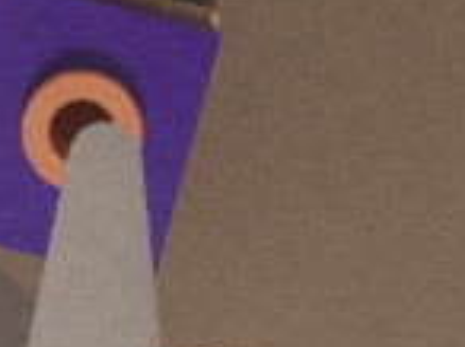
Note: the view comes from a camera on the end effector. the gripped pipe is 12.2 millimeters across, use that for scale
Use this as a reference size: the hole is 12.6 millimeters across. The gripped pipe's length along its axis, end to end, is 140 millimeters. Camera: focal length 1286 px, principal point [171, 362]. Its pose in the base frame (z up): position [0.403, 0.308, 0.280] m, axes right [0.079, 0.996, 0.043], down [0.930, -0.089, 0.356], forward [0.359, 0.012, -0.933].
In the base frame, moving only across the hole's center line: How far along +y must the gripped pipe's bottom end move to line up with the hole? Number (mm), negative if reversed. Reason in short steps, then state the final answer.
Move right ≈ -4.4 mm, along [0.08, 1.00, 0.00]
Move toward the bottom of the picture ≈ 0.3 mm, along [1.00, -0.08, 0.00]
y: -4.4 × 1.0 + 0.3 × -0.08 = -4.4 mm
=> -4.4
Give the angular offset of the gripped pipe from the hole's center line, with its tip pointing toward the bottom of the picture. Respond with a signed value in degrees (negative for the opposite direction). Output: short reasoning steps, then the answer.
Tip at [105, 159]
50 mm back along its center line: [101, 223]
If it were straight, that would be at [102, 237]
The difference has a component of 14.1 px toward the top of the picture
At about 7.38 px/mm, that's 14.1 / 7.38 = 1.9 mm
Its back end leans asin(1.9 / 50) = 2° that way, so its tip points toward the bottom of the picture
=> 2
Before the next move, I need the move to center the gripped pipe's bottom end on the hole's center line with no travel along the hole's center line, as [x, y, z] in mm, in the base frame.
[-0.1, -4.4, 0.0]
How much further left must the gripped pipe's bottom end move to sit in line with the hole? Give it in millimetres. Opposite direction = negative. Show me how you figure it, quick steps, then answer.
Tip at [105, 159], hole at [82, 133]
Gap along the axis ≈ 24.5 mm
Pushed straight in, it lands at [105, 131]
Its miss has a component of 23.6 px right
Scale that way ≈ 5.39 px/mm
Offset = 23.6 / 5.39 = 4.4 mm
=> 4.4
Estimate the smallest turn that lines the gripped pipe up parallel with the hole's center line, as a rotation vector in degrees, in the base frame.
[0, 2, 0]
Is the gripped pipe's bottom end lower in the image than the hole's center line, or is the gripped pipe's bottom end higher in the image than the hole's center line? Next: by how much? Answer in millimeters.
0.3 mm higher
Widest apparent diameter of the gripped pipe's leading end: 73 px
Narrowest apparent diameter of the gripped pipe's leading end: 71 px
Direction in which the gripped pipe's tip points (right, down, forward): [-0.04, -0.32, 0.95]
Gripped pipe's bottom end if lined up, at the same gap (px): [79, 160]
